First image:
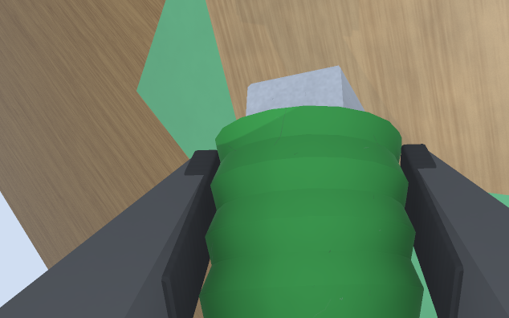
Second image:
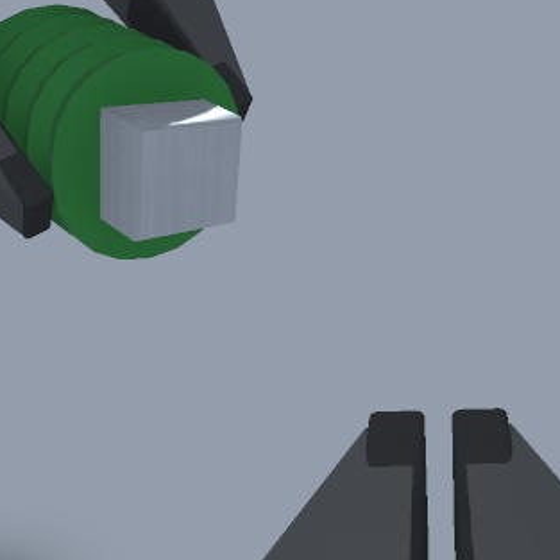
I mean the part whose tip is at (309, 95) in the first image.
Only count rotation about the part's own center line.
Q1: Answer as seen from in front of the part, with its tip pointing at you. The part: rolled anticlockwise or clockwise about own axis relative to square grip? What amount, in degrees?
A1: Clockwise, 19.4°
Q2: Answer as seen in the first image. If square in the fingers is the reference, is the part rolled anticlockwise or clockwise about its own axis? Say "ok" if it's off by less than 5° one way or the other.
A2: Anticlockwise
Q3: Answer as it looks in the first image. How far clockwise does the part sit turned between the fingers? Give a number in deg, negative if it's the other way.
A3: -19.4
